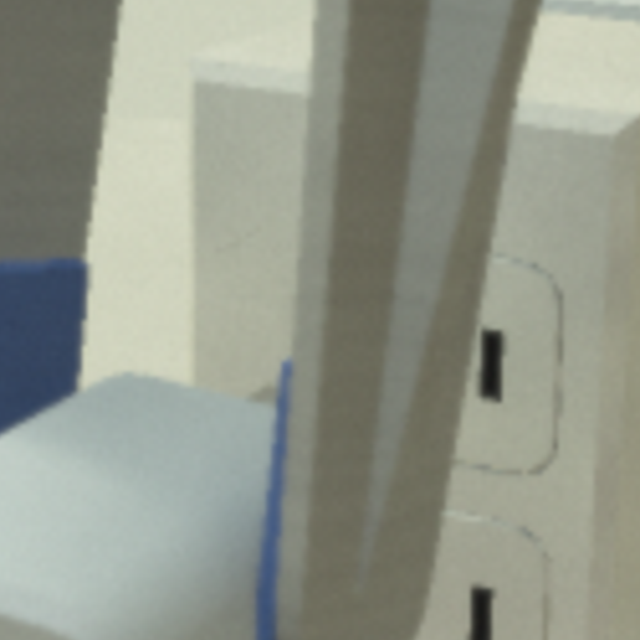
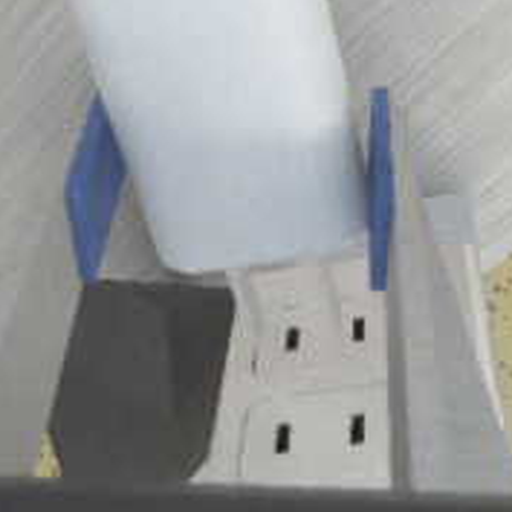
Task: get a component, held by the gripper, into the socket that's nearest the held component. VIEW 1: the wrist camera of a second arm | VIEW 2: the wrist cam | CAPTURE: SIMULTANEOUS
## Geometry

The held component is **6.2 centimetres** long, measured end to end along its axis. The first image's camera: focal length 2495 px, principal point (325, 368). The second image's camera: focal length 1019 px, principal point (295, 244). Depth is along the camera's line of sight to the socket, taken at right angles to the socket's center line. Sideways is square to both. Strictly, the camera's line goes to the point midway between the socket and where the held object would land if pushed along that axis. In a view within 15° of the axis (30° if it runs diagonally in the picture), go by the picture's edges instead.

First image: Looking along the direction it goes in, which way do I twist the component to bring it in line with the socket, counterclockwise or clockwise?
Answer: Twist it 3° counterclockwise.
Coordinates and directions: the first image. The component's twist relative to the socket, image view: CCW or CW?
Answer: CW
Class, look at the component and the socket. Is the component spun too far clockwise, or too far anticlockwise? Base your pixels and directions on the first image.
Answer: clockwise
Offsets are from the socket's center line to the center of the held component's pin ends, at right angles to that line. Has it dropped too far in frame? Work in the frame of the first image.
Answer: Yes
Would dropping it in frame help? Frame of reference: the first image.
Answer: No
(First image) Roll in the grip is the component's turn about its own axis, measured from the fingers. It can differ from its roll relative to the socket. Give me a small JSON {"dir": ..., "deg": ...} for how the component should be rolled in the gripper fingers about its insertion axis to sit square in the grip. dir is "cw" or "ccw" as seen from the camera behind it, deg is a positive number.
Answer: {"dir": "ccw", "deg": 5}
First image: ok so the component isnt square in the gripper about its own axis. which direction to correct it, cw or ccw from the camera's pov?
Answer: ccw
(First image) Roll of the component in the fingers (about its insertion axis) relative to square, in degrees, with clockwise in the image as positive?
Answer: 5°
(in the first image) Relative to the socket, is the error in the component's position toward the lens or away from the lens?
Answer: Away from the lens
